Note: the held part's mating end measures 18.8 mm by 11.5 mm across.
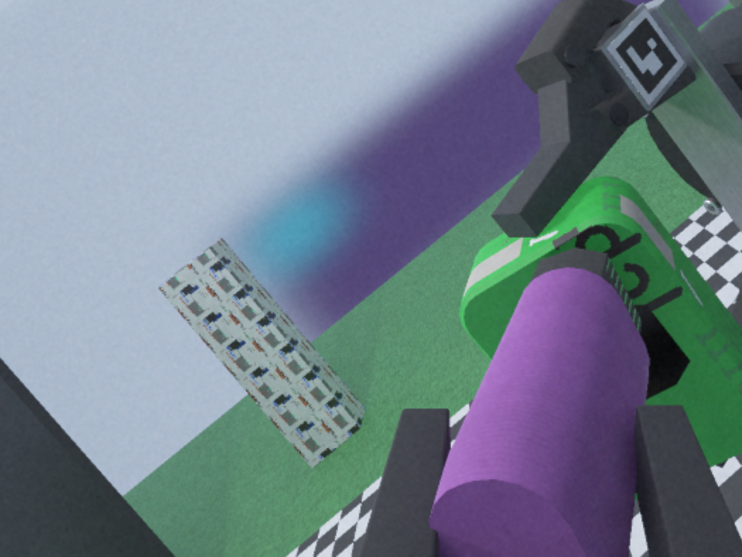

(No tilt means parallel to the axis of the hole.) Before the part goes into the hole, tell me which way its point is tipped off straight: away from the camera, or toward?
Away

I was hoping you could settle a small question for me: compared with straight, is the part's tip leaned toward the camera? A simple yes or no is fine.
No

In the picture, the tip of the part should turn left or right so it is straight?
left

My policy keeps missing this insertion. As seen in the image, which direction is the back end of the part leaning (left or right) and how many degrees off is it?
Left, 8 degrees

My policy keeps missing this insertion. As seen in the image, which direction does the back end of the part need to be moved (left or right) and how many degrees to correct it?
Right, 8 degrees

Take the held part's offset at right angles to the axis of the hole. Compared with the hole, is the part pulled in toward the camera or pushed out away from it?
Pulled in

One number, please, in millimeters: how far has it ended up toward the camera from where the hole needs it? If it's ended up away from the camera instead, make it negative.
+13 mm

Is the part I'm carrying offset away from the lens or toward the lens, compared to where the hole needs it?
It's offset toward the lens.

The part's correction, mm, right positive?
7 mm

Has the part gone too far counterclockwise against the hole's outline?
No

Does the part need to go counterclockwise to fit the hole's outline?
Yes

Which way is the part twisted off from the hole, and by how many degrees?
Clockwise, 9°
